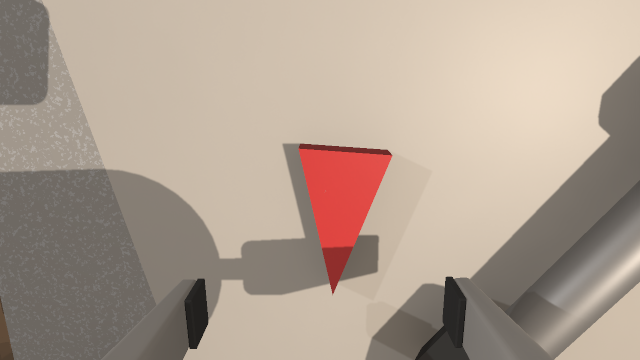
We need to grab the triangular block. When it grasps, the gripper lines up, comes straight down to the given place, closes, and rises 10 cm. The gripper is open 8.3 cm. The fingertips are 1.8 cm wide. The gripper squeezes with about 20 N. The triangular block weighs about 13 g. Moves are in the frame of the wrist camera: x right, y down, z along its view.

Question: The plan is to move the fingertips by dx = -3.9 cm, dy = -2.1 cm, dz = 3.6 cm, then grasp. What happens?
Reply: A finger hits the triangular block on the way in.

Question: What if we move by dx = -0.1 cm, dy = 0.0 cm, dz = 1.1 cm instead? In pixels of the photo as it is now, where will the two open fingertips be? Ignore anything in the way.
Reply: [212, 291] and [431, 290]

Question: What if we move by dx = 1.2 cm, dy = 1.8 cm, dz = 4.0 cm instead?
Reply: [257, 313] and [441, 312]

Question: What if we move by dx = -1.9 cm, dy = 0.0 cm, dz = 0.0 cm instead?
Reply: [152, 300] and [388, 299]

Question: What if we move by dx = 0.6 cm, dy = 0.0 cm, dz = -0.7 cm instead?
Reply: [220, 306] and [469, 304]

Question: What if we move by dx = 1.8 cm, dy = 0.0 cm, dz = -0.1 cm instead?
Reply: [258, 301] and [496, 300]

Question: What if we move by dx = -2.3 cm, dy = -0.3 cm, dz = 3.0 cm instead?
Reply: [172, 271] and [367, 270]

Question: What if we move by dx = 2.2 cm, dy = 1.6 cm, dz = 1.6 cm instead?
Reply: [274, 329] and [486, 328]
